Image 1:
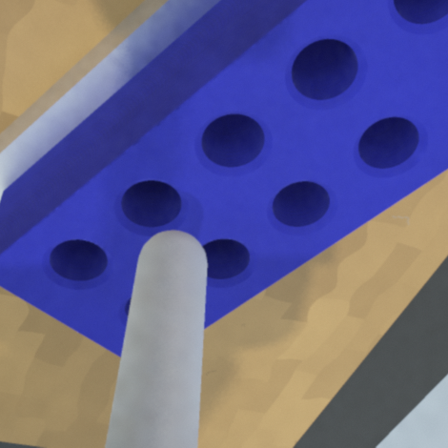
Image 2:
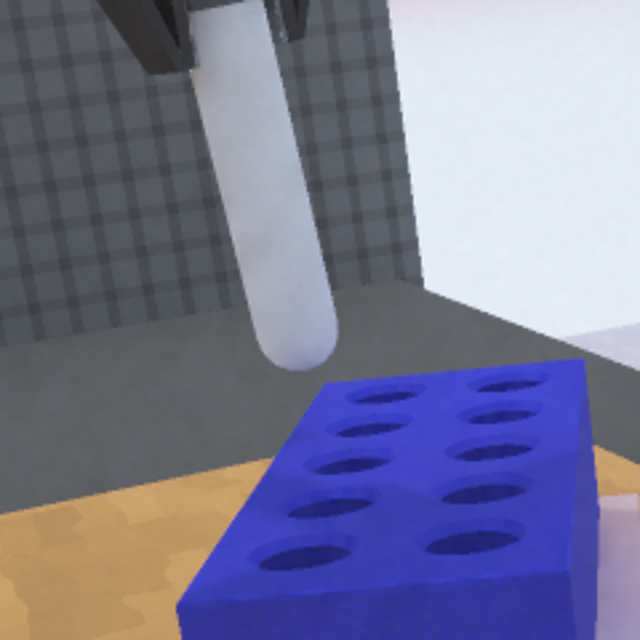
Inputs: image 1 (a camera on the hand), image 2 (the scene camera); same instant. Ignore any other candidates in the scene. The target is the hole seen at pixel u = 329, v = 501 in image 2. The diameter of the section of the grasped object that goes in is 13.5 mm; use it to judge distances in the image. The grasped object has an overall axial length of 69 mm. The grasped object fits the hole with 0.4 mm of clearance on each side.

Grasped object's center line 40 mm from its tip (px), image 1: [155, 413]
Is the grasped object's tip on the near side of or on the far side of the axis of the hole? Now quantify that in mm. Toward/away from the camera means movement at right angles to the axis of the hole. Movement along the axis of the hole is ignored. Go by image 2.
Far side, 9.4 mm
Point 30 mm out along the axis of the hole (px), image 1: [150, 303]
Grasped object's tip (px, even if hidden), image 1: [175, 242]
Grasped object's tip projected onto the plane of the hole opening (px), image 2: [324, 487]
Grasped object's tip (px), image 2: [306, 368]
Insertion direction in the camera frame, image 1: [-0.10, -0.61, 0.79]
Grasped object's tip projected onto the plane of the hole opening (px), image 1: [173, 181]
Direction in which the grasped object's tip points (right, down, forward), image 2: [0.18, 0.90, 0.39]
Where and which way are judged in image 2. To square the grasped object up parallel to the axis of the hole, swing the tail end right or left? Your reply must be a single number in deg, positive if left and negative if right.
-5
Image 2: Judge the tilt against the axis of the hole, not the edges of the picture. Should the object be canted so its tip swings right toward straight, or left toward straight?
Left
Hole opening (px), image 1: [151, 208]
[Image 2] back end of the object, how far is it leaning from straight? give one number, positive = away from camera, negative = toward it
-3°
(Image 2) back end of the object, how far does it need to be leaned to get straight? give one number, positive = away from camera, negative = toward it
+3°
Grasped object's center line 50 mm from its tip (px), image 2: [232, 62]
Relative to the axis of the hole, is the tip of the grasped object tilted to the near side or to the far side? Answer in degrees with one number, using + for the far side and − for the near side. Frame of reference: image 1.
0
